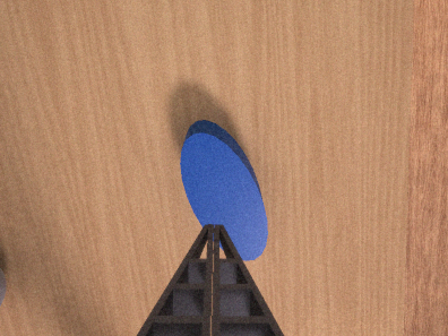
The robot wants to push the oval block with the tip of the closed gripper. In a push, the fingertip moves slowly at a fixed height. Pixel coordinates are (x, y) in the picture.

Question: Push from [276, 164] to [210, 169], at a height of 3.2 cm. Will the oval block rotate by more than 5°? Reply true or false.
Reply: true
